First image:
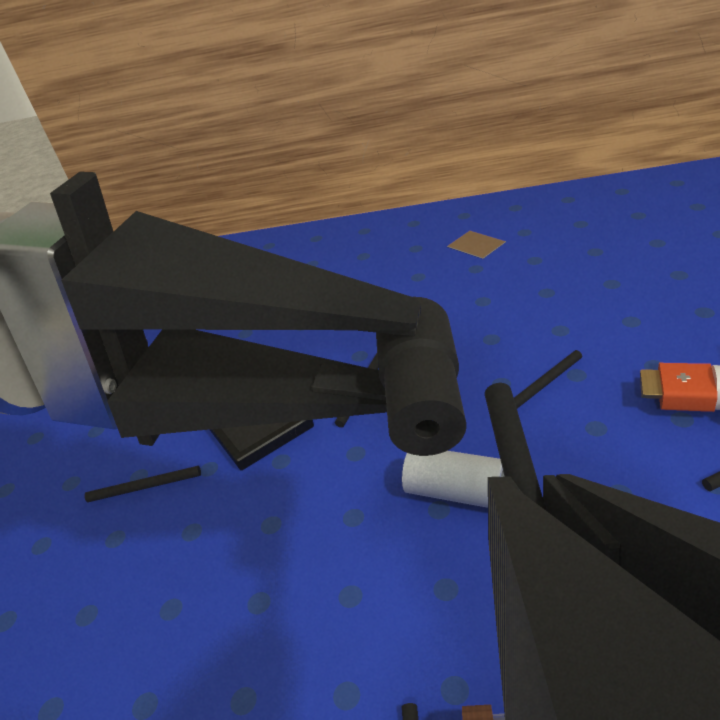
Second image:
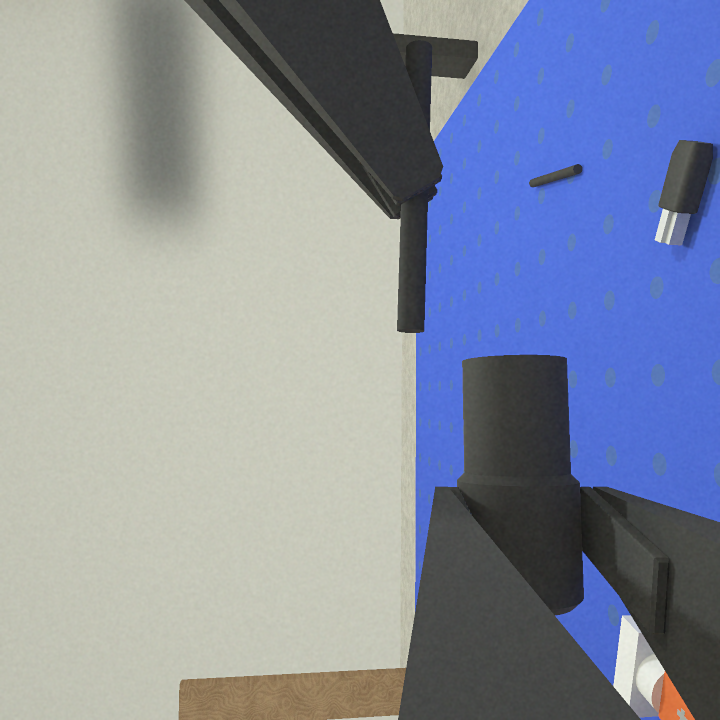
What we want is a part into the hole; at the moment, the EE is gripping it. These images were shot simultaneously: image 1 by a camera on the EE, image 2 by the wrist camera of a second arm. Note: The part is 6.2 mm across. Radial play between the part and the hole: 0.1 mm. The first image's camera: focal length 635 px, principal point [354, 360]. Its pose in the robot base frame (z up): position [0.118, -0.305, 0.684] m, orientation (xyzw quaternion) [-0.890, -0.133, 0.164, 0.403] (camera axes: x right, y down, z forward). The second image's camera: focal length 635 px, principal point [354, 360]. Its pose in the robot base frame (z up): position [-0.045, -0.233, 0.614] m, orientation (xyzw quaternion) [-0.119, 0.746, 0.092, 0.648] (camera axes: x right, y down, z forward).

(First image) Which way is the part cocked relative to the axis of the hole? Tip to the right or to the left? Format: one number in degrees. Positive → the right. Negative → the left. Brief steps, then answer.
Tip at [497, 392]
20 mm back along its center line: [515, 459]
If it were straight, that would be at [516, 456]
The difference has a component of 0.9 px to the left
At about 4.94 px/mm, that's 0.9 / 4.94 = 0.2 mm
Its rear end leans asin(0.2 / 20) = 1° that way, so its tip points to the right
Answer: 1
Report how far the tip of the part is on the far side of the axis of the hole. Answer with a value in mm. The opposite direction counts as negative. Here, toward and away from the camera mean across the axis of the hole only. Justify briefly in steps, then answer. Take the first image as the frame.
The first image: tip at [497, 392], hole at [427, 429]
The second image: tip at [410, 331], hole at [513, 360]
Let g be the gap along the axis, d the offset away from the first image's camera, and s the offset to the right in the first image
s ≈ 18.5 mm
In the first image it looks -6.2 mm out along the axis: 0.71 g + 0.7 d - 0.05 s = -6.2
In the second image it looks 7.1 mm out along the axis: 1.0 g - 0.04 d - 0.09 s = 7.1
Solving: g = 8.1 mm, d = -15.8 mm
Answer: -15.8
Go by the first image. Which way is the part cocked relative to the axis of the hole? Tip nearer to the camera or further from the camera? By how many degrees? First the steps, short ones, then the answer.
Tip at [497, 392]
20 mm back along its center line: [515, 459]
If it were straight, that would be at [516, 456]
The difference has a component of 2.6 px further from the camera
At about 3.22 px/mm, that's 2.6 / 3.22 = 0.8 mm
Its rear end leans asin(0.8 / 20) = 2° that way, so its tip points nearer to the camera
Answer: 2° nearer
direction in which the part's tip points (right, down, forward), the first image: [-0.02, -0.66, 0.75]
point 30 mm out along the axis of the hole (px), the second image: [509, 214]
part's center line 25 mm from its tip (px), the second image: [413, 222]
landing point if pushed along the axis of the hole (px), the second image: [411, 367]
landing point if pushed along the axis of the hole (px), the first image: [491, 370]
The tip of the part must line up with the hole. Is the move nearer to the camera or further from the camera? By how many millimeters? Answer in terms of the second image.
11.5 mm nearer
